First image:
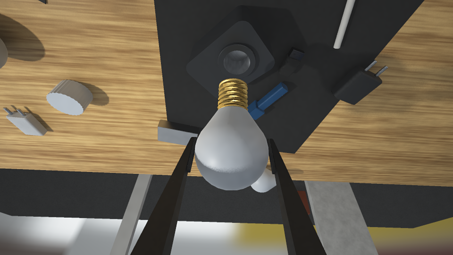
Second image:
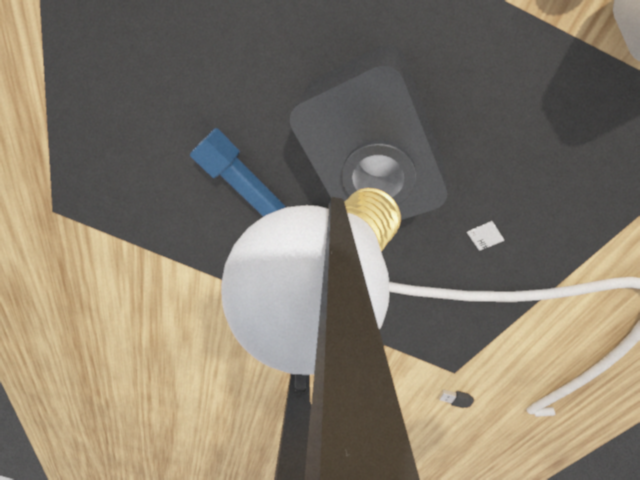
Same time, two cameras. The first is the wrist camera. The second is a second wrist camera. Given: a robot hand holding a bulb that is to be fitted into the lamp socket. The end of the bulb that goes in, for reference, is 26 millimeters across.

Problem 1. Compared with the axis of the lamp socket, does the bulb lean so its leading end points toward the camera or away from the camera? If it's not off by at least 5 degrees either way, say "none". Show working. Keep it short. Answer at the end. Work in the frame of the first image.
Leading end at (233, 86)
50 mm back along its center line: (232, 140)
If it were straight, that would be at (232, 129)
The difference has a component of 14.0 px away from the camera
At about 0.81 px/mm, that's 14.0 / 0.81 = 17.3 mm
Its back end leans asin(17.3 / 50) = 20° that way, so its leading end points toward the camera
=> toward
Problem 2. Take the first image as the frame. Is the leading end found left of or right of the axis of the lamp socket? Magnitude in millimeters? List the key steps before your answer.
Leading end at (233, 86), lamp socket at (236, 63)
Gap along the axis ≈ 36.6 mm
Pushed straight in, it lands at (233, 63)
Its miss has a component of 3.1 px left
Scale that way ≈ 0.99 px/mm
Offset = 3.1 / 0.99 = 3.1 mm
=> left, 3.1 mm
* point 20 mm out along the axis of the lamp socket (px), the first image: (236, 74)
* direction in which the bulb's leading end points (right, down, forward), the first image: [0.02, -0.94, 0.34]
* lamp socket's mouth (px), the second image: (378, 178)
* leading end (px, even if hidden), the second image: (374, 213)
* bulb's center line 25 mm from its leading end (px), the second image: (349, 240)
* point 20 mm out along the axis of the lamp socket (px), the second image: (375, 199)
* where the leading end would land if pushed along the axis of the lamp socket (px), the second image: (379, 173)
